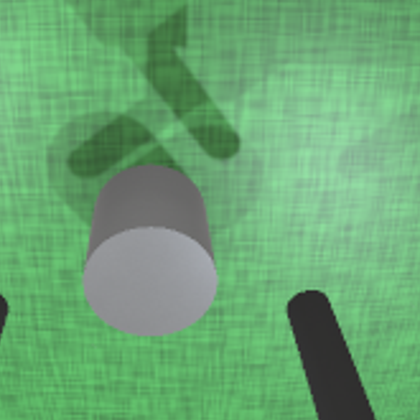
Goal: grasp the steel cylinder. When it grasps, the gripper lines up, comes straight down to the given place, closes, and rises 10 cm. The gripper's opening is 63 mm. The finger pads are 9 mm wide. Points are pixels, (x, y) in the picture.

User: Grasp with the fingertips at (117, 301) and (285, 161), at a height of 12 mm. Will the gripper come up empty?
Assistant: Yes.
